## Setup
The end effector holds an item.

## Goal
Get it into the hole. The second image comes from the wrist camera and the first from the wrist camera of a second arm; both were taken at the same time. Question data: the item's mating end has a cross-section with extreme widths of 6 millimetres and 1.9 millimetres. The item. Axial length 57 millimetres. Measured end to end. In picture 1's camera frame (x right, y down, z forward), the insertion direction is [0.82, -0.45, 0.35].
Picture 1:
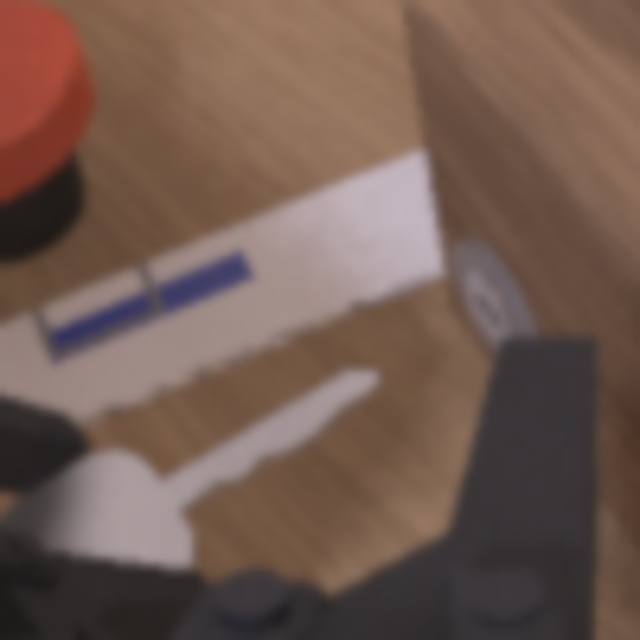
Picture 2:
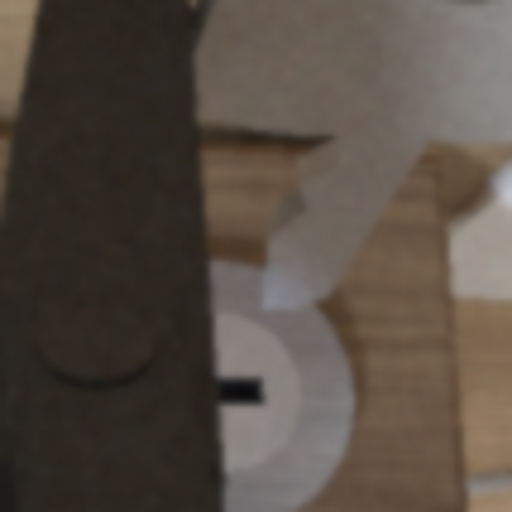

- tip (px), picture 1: (377, 379)
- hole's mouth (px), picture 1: (489, 310)
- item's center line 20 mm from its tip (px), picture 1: (251, 454)
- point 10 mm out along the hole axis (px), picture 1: (426, 343)
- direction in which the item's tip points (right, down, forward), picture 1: [0.80, -0.49, 0.35]
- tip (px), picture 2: (275, 295)
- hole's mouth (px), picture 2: (223, 390)
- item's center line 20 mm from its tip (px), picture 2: (336, 192)
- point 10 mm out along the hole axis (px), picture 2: (252, 354)
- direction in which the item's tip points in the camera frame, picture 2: [-0.13, 0.45, 0.88]
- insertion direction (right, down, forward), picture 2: [-0.17, 0.43, 0.89]
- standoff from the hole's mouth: 1.81 cm
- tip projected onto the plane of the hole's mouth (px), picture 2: (221, 366)
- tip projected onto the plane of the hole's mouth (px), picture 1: (490, 319)

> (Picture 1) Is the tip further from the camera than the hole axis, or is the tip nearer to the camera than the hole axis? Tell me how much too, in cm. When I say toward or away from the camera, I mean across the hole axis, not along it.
further, 0.15 cm

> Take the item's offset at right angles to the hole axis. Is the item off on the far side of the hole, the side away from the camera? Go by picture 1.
Yes

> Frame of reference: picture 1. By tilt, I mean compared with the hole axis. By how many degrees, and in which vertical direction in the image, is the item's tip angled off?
3° up

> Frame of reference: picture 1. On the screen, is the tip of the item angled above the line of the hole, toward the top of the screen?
Yes

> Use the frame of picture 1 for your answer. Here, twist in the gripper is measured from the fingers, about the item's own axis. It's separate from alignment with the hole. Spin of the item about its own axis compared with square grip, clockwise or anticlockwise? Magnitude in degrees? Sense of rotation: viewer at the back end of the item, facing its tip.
0°

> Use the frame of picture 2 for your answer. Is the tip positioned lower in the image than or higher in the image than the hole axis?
higher

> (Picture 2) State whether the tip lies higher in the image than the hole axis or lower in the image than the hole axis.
higher

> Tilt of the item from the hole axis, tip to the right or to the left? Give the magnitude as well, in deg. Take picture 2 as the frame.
right, 2°

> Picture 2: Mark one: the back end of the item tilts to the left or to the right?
left
